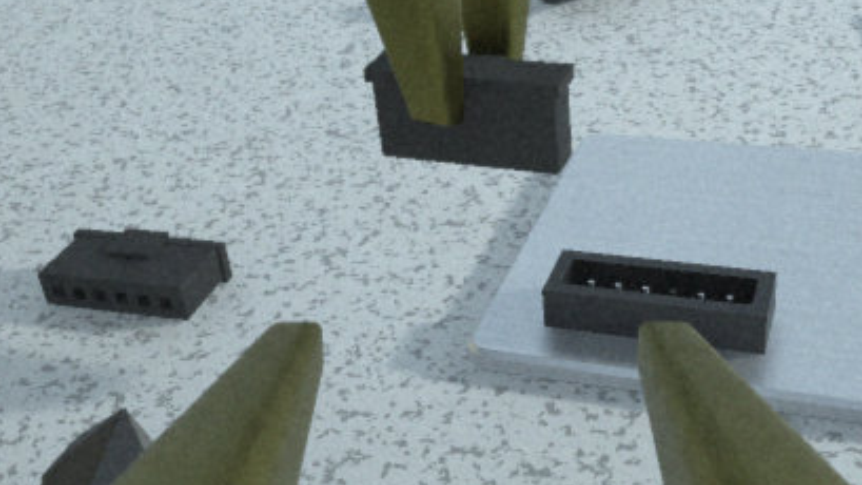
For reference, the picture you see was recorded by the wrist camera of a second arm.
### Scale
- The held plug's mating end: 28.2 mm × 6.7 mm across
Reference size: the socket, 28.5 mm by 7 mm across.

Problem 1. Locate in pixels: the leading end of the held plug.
(475, 155)

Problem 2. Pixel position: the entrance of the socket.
(658, 281)

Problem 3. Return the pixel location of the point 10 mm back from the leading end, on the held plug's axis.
(469, 94)

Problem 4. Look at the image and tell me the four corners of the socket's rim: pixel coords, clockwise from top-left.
(572, 258), (758, 278), (752, 305), (560, 283)

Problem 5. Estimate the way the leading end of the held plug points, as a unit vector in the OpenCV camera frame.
[0.09, 0.85, 0.51]

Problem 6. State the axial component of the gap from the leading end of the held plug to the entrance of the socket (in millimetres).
18.8

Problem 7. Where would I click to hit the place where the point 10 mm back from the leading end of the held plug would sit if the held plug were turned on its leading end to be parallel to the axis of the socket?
(469, 94)

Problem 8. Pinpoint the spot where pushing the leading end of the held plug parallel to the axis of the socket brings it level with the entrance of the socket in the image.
(486, 262)

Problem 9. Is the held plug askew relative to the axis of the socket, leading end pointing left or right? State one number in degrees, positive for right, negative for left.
0

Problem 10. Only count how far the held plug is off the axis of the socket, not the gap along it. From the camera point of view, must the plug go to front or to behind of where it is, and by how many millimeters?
To front, 7.8 mm

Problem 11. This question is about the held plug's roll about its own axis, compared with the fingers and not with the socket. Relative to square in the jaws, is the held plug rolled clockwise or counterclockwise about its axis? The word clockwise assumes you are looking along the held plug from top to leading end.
counterclockwise
